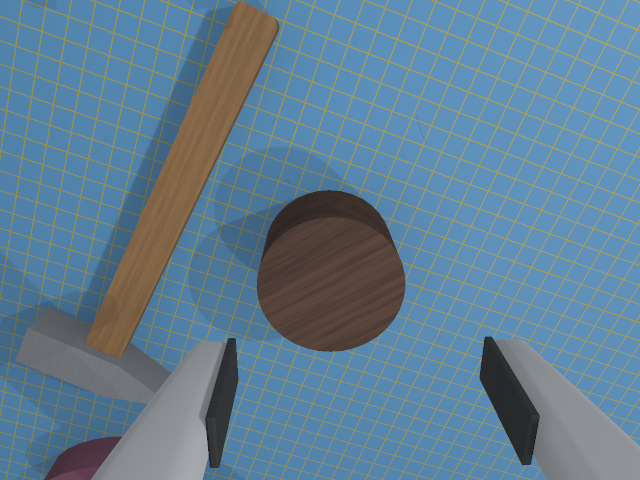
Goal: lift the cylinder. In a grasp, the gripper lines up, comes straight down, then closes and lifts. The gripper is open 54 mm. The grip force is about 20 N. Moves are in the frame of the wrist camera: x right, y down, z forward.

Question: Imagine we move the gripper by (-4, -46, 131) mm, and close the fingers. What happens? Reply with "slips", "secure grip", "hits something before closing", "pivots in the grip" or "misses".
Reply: slips
